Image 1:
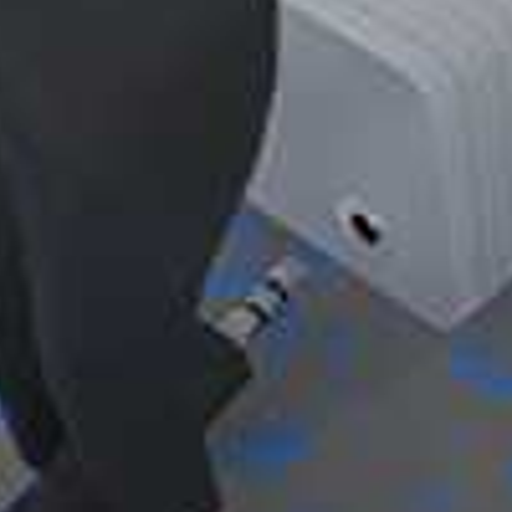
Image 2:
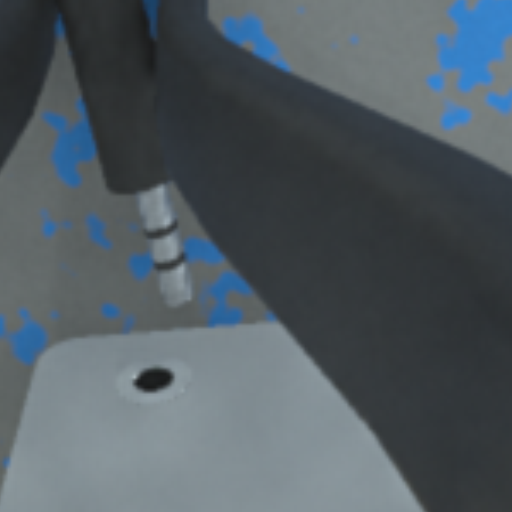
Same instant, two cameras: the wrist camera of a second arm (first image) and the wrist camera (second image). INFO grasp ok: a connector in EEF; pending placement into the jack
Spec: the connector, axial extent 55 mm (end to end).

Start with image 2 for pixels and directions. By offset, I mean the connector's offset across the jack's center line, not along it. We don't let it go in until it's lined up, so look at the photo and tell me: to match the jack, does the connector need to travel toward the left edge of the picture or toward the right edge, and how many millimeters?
Toward the left edge, 3.6 mm

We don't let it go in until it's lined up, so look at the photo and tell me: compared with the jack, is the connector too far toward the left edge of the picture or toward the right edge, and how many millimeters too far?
Toward the right edge, 3.6 mm

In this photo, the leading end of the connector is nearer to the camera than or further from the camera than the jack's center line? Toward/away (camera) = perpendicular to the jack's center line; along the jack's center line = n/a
Further

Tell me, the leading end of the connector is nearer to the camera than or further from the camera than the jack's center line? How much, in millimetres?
2.1 mm further
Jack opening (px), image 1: [364, 228]
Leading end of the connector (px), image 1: [299, 266]
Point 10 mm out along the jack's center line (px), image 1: [296, 283]
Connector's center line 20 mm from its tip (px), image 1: [180, 392]
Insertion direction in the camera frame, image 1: [0.66, -0.59, 0.48]
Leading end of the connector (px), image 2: [180, 299]
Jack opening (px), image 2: [153, 380]
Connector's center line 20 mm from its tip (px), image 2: [131, 118]
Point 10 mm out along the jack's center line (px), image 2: [144, 284]
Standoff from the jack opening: 6.8 mm
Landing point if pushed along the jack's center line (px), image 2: [186, 363]
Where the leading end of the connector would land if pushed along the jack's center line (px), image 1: [344, 229]

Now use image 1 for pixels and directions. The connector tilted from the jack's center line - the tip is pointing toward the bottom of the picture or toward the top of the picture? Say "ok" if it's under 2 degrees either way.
Up
